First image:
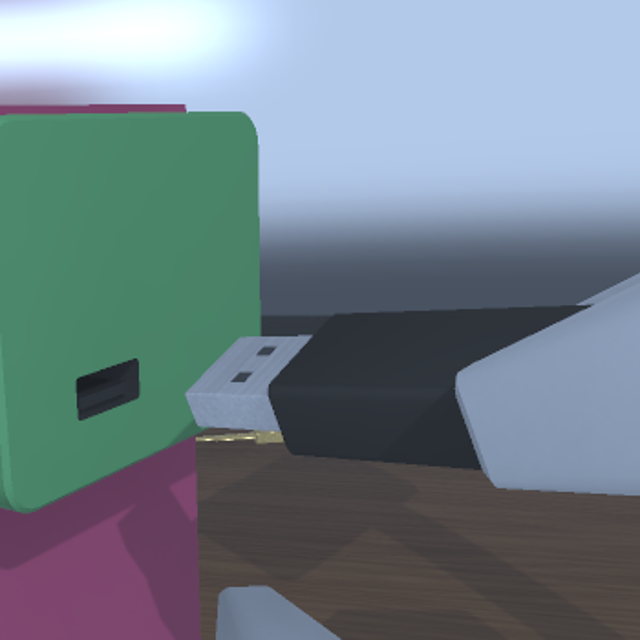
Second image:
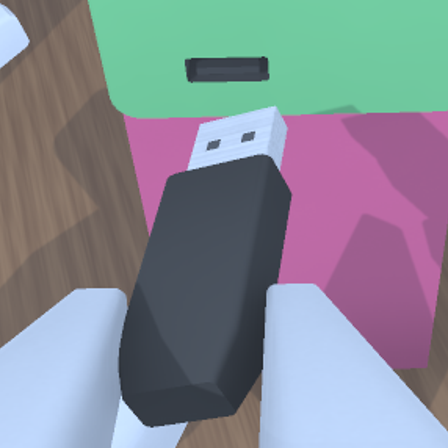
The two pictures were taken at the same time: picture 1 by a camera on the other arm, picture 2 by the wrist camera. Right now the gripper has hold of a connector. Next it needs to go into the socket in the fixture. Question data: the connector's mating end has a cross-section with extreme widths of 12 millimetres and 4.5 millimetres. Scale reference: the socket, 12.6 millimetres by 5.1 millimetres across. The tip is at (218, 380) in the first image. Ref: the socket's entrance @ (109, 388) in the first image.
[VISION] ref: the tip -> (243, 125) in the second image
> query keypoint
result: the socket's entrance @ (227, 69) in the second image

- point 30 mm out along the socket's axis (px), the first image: (350, 417)
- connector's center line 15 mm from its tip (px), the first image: (336, 383)
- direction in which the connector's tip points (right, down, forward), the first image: [-0.70, -0.03, 0.72]
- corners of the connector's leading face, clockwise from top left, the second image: (199, 123), (276, 104), (288, 127), (212, 145)
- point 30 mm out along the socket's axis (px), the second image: (218, 227)
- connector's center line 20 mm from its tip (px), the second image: (219, 228)
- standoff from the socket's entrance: 0.0131 m
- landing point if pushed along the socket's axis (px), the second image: (246, 61)
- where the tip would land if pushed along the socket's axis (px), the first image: (122, 370)
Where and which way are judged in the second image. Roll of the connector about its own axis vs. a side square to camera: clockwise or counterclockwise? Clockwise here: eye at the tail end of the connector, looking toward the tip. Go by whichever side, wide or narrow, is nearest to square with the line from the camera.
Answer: counterclockwise
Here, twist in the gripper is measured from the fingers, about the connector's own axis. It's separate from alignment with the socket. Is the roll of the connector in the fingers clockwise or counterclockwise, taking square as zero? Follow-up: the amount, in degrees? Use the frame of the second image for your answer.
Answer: 21° counterclockwise
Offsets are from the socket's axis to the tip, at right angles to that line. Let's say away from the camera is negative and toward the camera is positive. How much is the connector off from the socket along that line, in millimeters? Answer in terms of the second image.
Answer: +1.9 mm
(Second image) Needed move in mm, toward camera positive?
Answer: -1.9 mm
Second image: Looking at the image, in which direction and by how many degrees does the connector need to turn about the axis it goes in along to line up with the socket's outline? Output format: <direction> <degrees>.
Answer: clockwise 21
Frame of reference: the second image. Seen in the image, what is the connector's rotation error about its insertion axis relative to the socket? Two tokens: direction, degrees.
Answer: anticlockwise 21
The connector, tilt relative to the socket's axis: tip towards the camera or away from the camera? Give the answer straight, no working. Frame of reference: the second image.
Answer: away
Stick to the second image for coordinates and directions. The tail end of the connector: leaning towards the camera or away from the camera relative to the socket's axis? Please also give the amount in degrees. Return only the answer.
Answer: 5° towards
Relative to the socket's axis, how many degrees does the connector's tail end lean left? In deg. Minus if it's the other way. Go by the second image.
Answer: +7
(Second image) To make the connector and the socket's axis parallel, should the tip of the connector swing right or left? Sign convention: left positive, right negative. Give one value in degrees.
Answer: +7
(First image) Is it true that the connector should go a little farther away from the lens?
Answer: No
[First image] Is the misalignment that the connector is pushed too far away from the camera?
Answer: Yes
